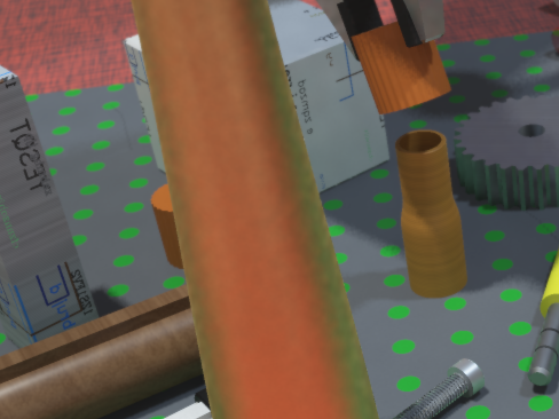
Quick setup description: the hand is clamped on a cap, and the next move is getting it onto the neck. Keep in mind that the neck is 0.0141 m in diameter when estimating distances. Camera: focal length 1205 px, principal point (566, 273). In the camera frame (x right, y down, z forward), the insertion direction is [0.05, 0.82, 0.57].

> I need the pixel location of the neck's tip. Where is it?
(420, 141)

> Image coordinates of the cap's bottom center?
(415, 101)

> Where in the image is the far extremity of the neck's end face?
(418, 129)

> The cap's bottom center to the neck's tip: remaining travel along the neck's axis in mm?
14.6 mm

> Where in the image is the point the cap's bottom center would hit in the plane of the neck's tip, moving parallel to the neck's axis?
(421, 150)

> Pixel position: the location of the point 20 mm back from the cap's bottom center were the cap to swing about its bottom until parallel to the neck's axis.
(406, 31)

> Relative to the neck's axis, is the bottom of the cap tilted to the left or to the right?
Right

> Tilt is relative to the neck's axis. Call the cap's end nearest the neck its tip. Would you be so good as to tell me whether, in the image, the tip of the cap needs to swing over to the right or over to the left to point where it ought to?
It needs to swing 12° over to the left.

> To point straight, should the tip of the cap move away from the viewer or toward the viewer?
away

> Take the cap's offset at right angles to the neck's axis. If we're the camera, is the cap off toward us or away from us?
toward us

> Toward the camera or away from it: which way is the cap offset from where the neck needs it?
Toward
